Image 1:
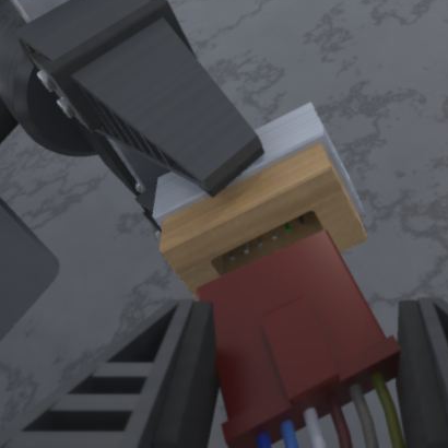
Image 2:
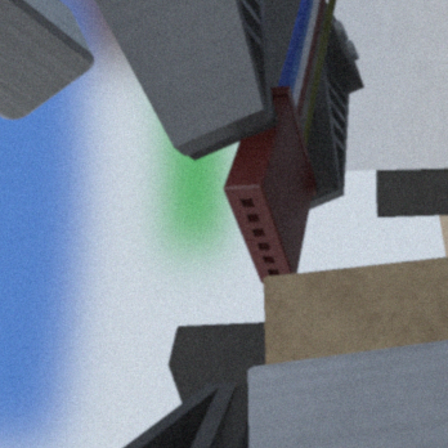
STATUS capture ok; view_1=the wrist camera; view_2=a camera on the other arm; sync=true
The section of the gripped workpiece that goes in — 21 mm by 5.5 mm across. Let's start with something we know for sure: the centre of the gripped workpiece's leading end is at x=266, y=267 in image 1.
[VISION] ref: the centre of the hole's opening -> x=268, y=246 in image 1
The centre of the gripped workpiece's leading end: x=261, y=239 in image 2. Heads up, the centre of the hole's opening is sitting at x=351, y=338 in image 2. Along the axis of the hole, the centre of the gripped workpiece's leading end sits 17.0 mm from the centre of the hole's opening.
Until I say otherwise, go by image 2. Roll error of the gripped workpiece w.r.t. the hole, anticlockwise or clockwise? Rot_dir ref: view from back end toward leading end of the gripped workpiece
Clockwise
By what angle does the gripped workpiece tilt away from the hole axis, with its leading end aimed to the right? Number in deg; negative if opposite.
-12.7
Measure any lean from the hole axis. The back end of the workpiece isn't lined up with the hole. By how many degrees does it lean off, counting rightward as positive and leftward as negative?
+12.7°
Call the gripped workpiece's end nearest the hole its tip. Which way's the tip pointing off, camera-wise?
Toward the camera.
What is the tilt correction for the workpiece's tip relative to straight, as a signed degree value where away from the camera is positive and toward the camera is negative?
+7.6°
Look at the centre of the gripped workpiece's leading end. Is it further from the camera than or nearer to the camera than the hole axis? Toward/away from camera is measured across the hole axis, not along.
Further
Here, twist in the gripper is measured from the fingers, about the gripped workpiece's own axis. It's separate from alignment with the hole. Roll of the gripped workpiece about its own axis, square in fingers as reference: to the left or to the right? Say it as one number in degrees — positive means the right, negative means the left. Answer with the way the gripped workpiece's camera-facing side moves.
8.8
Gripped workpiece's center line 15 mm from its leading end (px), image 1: x=302, y=358
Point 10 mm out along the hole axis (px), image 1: x=274, y=285
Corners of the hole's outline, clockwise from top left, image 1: x=209, y=260, x=313, y=209, x=326, y=232, x=224, y=282
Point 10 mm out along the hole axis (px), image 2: x=341, y=265
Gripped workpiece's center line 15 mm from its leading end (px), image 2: x=280, y=165
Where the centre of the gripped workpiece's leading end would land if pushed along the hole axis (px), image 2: x=265, y=358
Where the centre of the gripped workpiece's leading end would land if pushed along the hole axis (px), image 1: x=256, y=200
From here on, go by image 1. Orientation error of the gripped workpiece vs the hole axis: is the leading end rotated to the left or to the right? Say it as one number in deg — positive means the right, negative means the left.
-10.8
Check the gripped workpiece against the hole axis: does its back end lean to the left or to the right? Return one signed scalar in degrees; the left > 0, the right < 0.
-10.8
